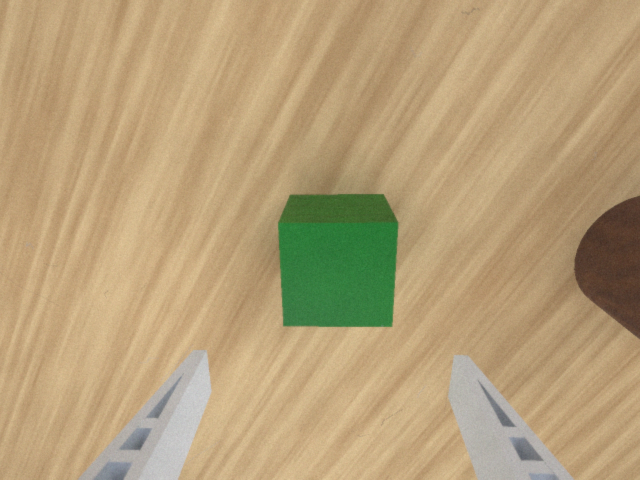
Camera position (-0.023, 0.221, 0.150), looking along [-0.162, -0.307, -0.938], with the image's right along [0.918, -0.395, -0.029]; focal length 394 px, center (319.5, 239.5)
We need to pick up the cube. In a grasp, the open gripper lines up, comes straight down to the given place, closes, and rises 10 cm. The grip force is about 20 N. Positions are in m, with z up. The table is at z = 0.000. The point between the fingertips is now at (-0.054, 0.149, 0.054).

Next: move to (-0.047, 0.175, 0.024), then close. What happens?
It's held firmly, and lifts cleanly.

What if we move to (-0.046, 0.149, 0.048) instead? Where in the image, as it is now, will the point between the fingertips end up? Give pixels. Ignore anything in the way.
(352, 352)

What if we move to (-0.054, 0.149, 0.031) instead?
(329, 330)

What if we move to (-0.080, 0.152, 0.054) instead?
(247, 393)

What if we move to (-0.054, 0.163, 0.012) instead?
(316, 275)

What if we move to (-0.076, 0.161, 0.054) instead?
(244, 365)

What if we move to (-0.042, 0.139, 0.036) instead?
(371, 350)

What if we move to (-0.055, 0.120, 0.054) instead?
(361, 444)
